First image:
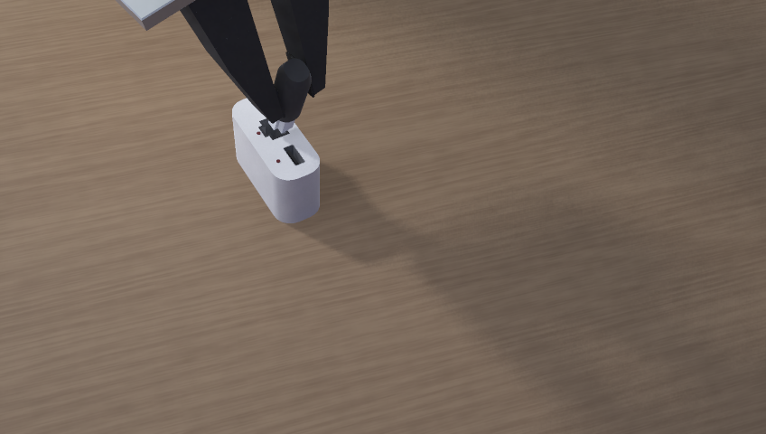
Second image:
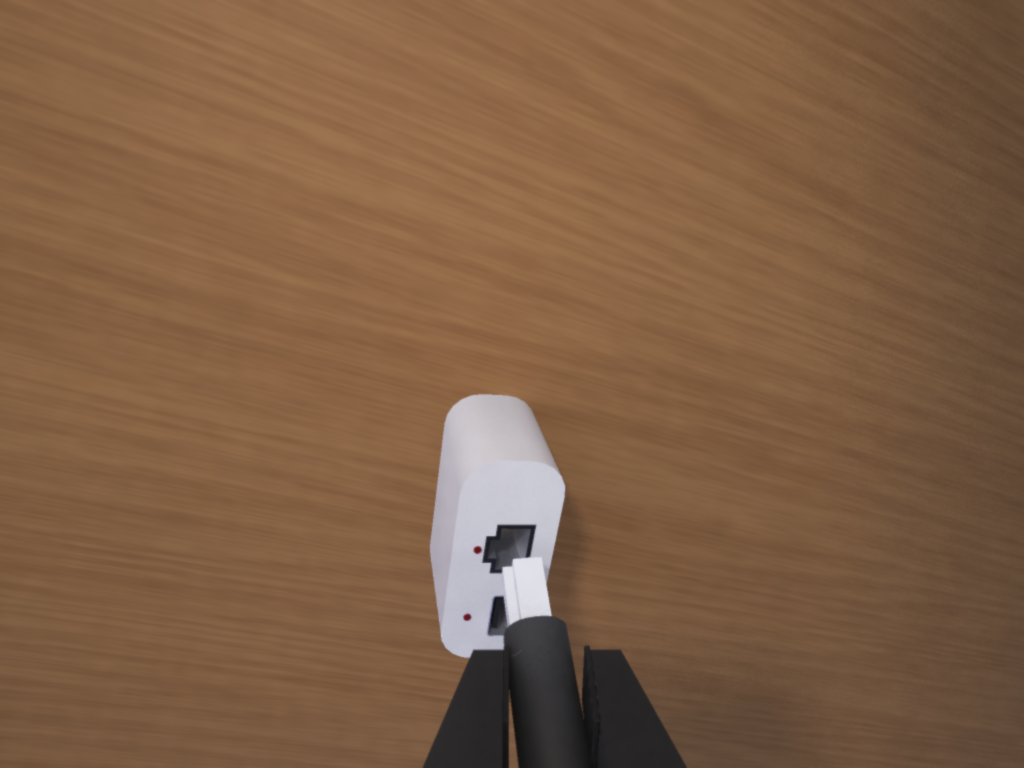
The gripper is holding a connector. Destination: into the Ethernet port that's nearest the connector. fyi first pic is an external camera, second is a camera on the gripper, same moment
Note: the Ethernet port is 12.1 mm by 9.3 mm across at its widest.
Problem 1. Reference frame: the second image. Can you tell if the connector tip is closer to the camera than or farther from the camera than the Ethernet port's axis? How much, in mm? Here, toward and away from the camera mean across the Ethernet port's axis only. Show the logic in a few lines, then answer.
The second image: tip at (525, 569), Ethernet port at (512, 549)
The first image: tip at (280, 121), Ethernet port at (274, 127)
Let g be the gap along the axis, d the offset away from the second image's camera, and s the offset to the right in the second image
s ≈ 1.5 mm
In the second image it looks 5.4 mm out along the axis: 0.65 g + 0.76 d = 5.4
In the first image it looks 2.8 mm out along the axis: 0.69 g - 0.5 d + 0.53 s = 2.8
Solving: g = 5.0 mm, d = 2.9 mm
Final answer: 2.9 mm farther

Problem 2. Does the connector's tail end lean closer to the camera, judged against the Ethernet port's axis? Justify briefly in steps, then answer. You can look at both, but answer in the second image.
Tip at (525, 569)
30 mm back along its center line: (544, 700)
If it were straight, that would be at (555, 669)
The difference has a component of 33.7 px farther from the camera
At about 3.4 px/mm, that's 33.7 / 3.4 = 9.9 mm
Its tail end leans asin(9.9 / 30) = 19° that way, so its tip points closer to the camera
Final answer: no

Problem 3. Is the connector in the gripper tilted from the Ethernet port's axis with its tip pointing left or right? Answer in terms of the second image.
right

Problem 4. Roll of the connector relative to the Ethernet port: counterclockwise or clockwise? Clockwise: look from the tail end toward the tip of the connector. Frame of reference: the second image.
counterclockwise
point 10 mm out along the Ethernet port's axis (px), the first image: (273, 113)
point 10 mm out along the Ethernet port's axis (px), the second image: (520, 577)
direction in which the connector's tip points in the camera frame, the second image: [-0.12, -0.72, 0.68]
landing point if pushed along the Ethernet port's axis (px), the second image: (521, 556)
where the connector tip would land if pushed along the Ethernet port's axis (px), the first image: (280, 128)

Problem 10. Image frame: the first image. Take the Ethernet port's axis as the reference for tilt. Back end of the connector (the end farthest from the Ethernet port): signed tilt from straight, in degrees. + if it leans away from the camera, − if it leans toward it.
-19°
